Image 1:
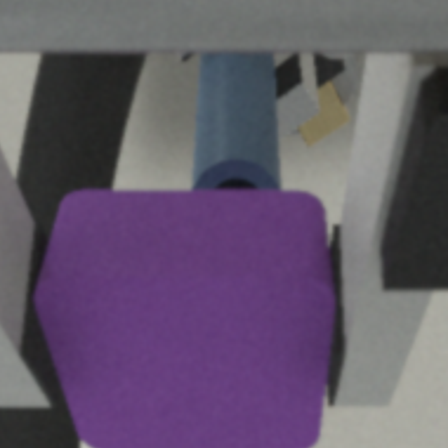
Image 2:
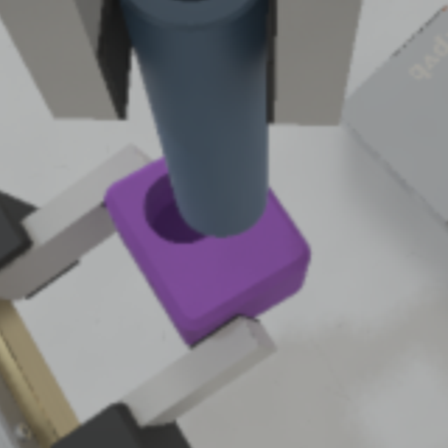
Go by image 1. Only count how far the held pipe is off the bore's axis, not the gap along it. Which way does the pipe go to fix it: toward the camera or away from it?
Toward the camera, 2.4 mm.
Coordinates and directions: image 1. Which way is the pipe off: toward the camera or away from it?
Away from the camera, 2.4 mm.
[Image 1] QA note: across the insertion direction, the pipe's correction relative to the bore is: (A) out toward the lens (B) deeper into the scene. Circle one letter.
A
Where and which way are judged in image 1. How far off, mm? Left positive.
-13.5 mm
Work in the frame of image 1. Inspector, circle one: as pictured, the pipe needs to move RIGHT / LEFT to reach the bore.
Left
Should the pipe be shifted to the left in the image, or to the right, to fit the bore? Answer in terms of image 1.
It should be shifted to the left.
